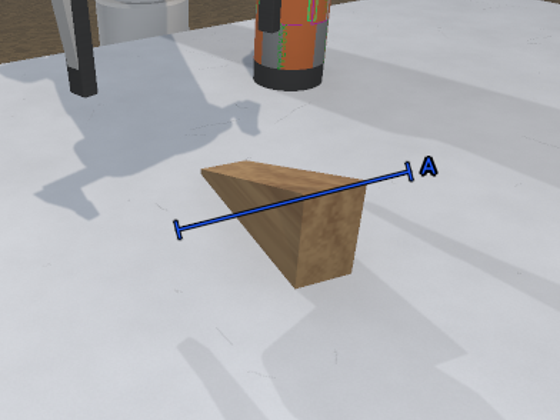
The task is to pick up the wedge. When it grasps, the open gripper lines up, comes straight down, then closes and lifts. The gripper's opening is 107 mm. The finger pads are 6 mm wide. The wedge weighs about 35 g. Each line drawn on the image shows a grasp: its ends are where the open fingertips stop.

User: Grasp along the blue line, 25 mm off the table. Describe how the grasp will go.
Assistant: It's held firmly, and lifts cleanly.
